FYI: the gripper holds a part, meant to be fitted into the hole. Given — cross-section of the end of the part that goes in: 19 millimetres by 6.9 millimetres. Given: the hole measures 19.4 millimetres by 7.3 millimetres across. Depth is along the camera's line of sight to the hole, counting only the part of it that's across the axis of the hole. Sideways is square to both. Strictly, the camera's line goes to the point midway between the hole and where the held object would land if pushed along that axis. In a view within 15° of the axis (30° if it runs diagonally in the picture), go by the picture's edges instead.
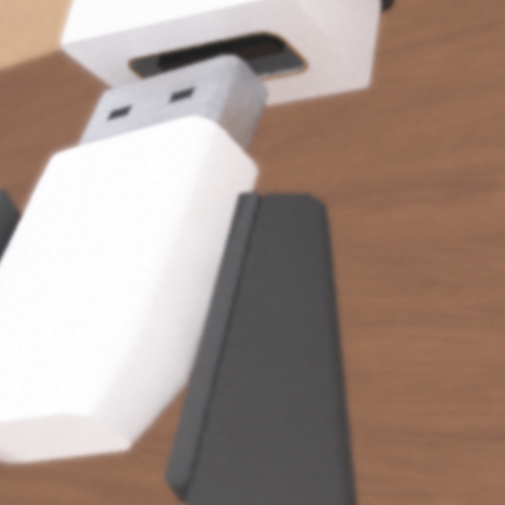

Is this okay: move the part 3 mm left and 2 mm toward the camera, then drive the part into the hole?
No. That move goes the wrong way. Swing the part's rear end 7° right and 10° away from the camera, pivoting on its tip. Roll it 4° clockwise, as seen from its rear end. Move the part 3 mm right and 2 mm toward the camera. Then guide it straight in.

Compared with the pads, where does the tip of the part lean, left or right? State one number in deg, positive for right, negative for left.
4

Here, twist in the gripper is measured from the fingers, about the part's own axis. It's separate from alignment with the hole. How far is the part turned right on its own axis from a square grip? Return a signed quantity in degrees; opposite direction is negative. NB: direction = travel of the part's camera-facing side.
-24
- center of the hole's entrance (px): (217, 65)
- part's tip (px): (185, 94)
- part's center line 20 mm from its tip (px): (122, 241)
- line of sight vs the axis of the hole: 58°
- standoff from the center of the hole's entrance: 3 mm
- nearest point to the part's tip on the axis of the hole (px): (212, 88)
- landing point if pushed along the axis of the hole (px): (191, 71)
